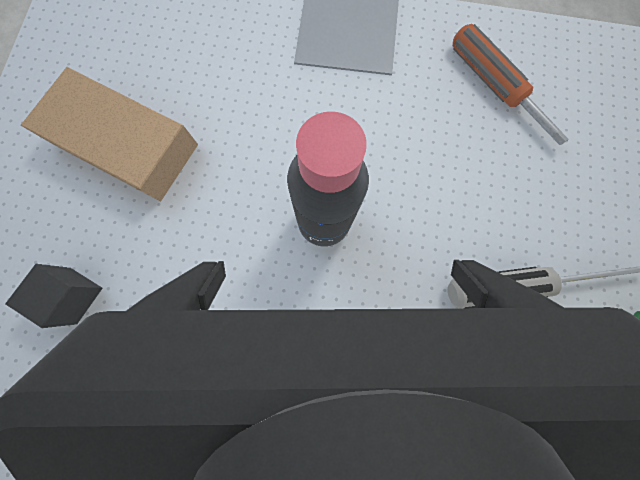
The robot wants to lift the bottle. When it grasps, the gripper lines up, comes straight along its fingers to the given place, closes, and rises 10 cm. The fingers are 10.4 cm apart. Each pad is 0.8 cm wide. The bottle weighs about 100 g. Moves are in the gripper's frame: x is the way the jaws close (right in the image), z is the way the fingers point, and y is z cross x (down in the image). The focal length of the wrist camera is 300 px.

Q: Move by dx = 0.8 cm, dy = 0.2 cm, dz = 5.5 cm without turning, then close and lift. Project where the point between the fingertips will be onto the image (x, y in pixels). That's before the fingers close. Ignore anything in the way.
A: (345, 227)

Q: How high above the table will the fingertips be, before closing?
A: 4.5 cm

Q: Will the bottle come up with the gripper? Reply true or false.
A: false

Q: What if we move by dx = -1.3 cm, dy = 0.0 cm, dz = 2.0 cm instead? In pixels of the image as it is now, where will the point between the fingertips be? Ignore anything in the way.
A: (311, 248)

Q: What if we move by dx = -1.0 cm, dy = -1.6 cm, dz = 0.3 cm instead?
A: (317, 232)

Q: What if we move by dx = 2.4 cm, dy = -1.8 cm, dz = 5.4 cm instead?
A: (372, 196)

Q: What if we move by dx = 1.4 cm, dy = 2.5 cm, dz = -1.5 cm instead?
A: (371, 334)

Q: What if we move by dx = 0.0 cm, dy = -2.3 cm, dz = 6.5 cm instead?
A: (332, 184)

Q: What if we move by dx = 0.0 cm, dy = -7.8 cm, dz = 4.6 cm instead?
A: (336, 83)

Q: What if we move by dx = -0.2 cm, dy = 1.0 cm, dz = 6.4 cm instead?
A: (328, 232)

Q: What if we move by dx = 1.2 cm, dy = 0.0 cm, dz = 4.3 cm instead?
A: (353, 231)
